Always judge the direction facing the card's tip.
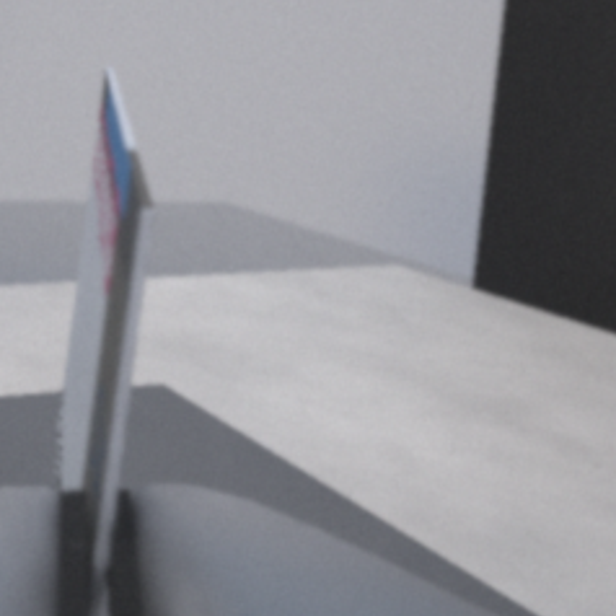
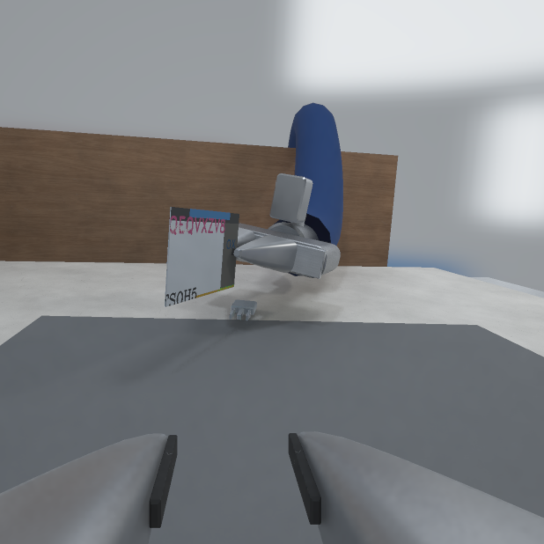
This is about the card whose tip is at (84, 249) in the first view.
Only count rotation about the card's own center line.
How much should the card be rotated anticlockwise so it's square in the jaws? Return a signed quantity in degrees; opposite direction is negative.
-8
